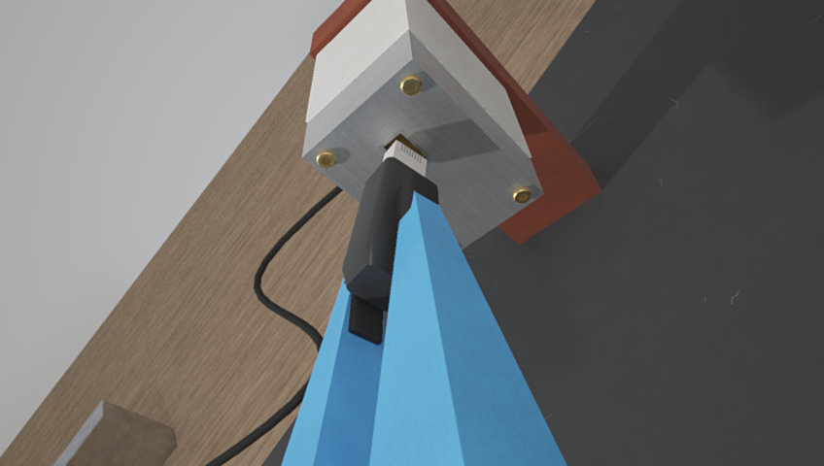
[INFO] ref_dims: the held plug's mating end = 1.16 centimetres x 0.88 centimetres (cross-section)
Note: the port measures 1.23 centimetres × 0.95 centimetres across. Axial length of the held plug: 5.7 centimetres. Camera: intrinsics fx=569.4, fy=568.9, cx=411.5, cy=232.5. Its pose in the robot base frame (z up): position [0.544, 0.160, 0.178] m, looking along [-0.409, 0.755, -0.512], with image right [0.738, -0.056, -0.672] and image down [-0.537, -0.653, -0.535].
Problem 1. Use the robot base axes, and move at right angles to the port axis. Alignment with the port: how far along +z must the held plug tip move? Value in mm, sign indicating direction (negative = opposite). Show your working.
Move right ≈ 0.0 mm, along [0.78, 0.00, -0.62]
Move farther from the camera ≈ -0.2 mm, along [-0.62, 0.00, -0.78]
z: 0.0 × -0.62 + -0.2 × -0.78 = 0.2 mm
Answer: 0.2
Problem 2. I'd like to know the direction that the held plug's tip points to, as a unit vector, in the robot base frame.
[0.11, 0.99, -0.10]
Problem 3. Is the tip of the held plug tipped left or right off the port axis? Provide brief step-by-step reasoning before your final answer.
Tip at (405, 156)
50 mm back along its center line: (384, 268)
If it were straight, that would be at (415, 269)
The difference has a component of 31.2 px left
At about 4.09 px/mm, that's 31.2 / 4.09 = 7.6 mm
Its tail end leans asin(7.6 / 50) = 9° that way, so its tip points right
Answer: right
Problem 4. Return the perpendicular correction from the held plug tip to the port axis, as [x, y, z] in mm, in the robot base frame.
[0.1, 0.0, 0.2]
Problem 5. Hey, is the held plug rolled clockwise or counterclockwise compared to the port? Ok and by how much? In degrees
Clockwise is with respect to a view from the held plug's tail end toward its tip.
12° counterclockwise
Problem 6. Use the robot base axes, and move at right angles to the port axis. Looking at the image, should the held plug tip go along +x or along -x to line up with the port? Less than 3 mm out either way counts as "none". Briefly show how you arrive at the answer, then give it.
Move right ≈ 0.0 mm, along [0.78, 0.00, -0.62]
Move farther from the camera ≈ -0.2 mm, along [-0.62, 0.00, -0.78]
x: 0.0 × 0.78 + -0.2 × -0.62 = 0.1 mm
Answer: none
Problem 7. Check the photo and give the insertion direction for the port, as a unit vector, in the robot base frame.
[0.00, 1.00, 0.00]
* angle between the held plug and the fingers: 7°
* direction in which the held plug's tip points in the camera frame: [0.10, -0.65, 0.75]
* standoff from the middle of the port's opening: 2.3 mm
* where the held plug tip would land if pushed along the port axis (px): (405, 152)
